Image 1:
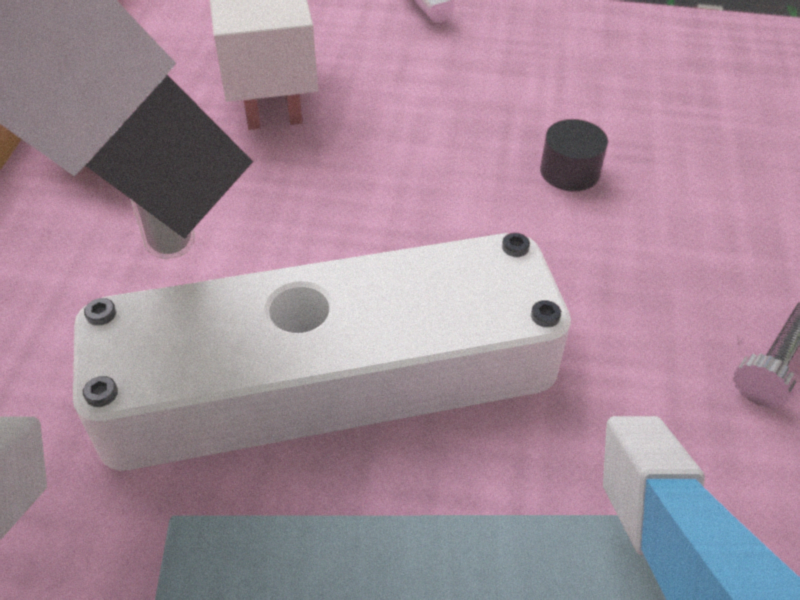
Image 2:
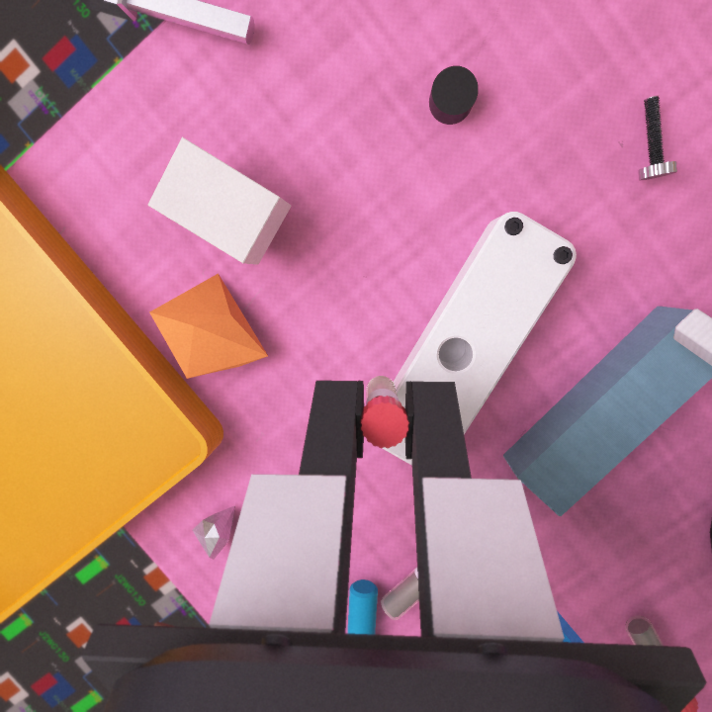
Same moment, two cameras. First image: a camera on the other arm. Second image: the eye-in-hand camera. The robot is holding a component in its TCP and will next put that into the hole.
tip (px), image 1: [170, 242]
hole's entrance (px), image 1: [299, 306]
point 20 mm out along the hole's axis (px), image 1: [290, 238]
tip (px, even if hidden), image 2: [380, 389]
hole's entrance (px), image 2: [456, 354]
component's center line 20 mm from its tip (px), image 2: [382, 404]
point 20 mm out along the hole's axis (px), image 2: [464, 364]
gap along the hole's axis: 6.3 mm
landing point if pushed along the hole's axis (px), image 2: [381, 385]
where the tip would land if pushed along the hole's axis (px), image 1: [176, 263]
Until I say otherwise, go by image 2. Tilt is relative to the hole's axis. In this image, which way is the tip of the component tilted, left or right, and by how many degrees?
Left, 2 degrees
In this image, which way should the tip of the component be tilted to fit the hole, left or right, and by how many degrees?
Right, 2 degrees
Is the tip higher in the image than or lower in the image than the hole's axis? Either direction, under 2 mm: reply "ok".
lower
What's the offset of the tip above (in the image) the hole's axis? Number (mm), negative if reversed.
-11.8
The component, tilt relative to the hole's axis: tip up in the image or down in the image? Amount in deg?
0 degrees
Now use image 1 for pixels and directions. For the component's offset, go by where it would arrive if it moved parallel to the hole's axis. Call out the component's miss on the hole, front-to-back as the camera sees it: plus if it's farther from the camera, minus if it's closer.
+18.9 mm
